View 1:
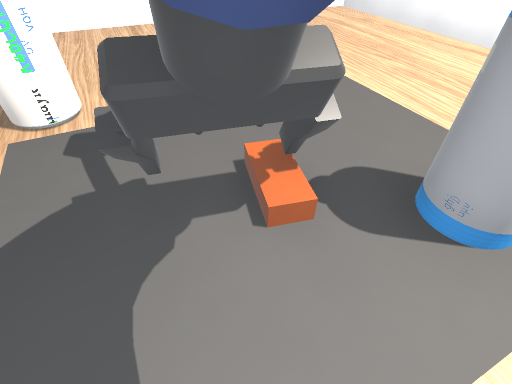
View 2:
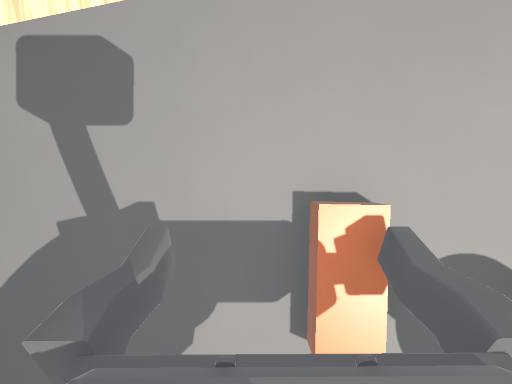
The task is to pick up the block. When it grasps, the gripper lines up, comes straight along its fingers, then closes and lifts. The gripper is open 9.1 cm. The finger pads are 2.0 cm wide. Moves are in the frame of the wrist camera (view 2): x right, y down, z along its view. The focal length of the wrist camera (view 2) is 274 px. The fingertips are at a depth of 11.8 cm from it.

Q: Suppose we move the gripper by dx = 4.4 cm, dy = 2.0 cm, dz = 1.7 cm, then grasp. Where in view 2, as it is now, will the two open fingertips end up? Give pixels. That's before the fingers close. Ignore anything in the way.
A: (270, 278) and (454, 277)

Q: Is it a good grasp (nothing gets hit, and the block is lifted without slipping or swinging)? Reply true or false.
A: true
